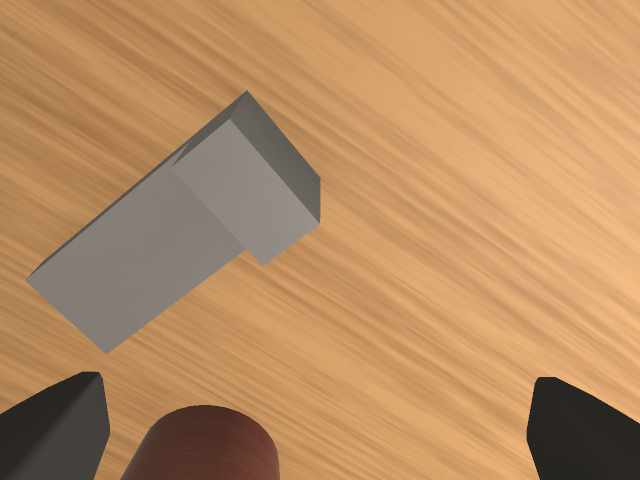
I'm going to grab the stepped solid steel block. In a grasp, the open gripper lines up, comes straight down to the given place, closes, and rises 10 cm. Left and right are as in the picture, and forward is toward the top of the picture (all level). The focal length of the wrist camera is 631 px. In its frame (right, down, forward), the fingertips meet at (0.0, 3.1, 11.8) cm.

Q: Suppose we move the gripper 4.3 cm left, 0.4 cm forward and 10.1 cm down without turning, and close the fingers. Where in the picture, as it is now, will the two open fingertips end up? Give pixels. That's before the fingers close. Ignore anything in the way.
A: (72, 197) and (311, 200)

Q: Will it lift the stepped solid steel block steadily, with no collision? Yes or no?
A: No

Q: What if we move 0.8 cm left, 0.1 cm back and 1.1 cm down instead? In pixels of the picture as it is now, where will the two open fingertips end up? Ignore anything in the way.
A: (84, 371) and (472, 376)

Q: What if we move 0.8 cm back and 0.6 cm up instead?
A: (102, 461) and (534, 466)

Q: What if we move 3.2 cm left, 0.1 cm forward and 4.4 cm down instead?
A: (33, 289) and (349, 292)
